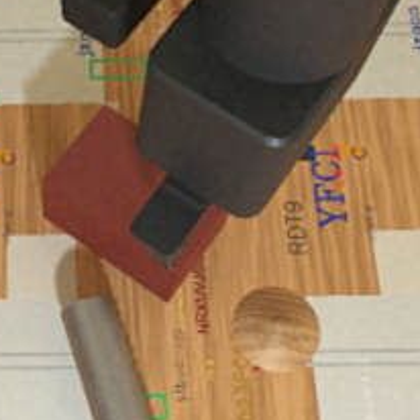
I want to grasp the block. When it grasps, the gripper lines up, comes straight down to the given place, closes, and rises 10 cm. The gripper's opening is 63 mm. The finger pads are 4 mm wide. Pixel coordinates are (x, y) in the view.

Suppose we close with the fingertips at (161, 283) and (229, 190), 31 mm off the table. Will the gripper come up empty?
No
